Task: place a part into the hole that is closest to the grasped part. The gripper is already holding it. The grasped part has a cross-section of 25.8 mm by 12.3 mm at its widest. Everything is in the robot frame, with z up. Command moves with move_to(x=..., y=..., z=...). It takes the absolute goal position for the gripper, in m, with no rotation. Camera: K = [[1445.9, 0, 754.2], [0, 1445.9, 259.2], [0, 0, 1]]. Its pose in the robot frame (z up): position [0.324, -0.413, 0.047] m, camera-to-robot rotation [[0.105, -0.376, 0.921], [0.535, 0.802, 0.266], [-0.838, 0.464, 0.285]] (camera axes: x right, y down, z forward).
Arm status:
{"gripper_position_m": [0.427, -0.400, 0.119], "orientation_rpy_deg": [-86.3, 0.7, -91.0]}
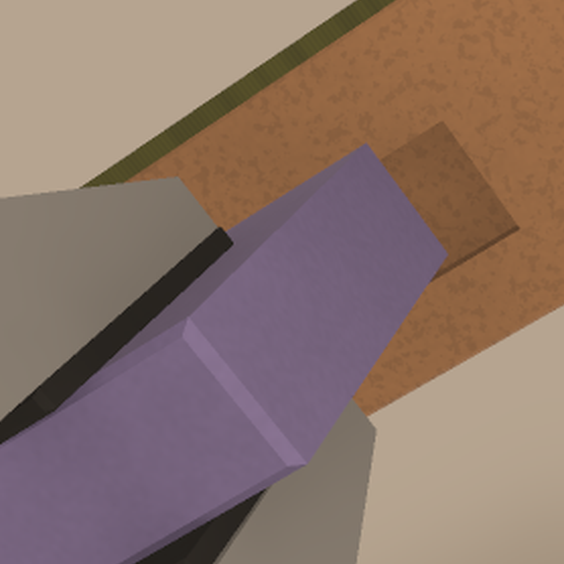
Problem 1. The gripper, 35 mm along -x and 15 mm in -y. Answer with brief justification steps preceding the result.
Now at [0.427, -0.400, 0.119]
Move by [-0.035, -0.015, 0.000]
x: 0.427 - 0.035 = 0.392
y: -0.400 - 0.015 = -0.415
z: 0.119 + 0.000 = 0.119
Answer: move_to(x=0.392, y=-0.415, z=0.119)
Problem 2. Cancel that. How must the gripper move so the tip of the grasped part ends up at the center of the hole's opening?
move_to(x=0.439, y=-0.397, z=0.117)
